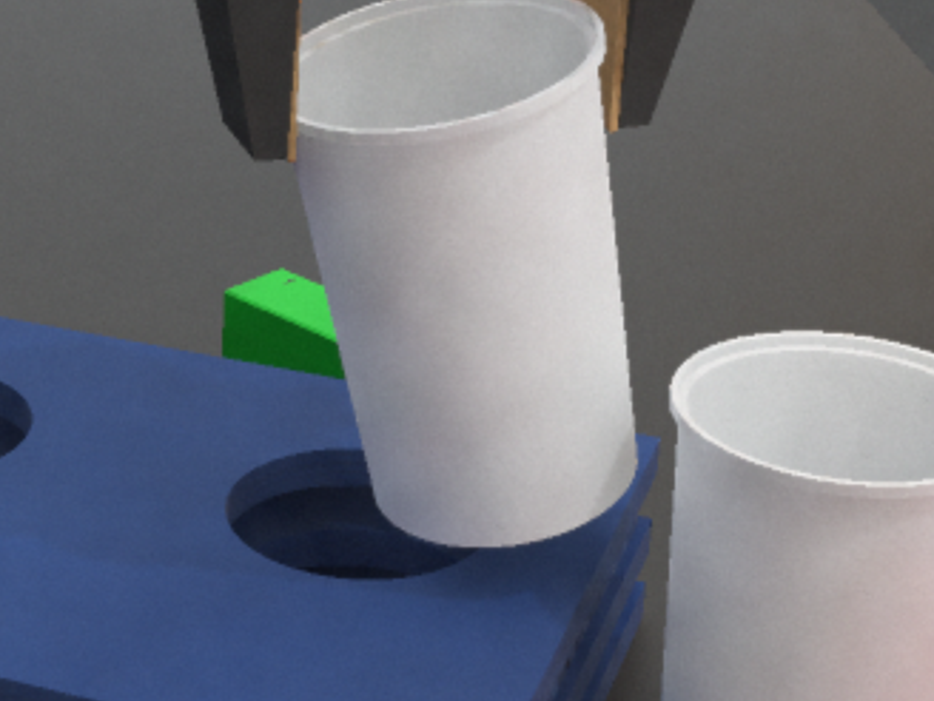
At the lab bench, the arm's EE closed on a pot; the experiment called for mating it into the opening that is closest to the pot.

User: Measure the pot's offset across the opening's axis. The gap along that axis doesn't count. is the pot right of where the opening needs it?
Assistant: yes
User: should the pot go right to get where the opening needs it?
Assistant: no
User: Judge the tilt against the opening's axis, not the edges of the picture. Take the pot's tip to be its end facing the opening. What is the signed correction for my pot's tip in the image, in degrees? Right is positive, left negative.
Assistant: -11.7°
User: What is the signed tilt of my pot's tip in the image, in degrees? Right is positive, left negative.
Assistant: 11.7°
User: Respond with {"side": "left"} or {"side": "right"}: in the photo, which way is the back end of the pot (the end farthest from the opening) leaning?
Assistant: {"side": "left"}
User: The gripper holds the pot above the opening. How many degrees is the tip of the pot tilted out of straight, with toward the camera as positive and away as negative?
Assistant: -5.0°
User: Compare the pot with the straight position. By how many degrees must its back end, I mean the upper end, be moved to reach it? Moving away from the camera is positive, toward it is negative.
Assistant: +5.0°
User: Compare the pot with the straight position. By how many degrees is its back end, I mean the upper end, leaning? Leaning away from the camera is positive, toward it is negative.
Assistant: -5.0°
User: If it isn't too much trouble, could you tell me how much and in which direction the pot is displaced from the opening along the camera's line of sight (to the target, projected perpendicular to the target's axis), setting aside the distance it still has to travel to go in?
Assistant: 7 mm toward the camera
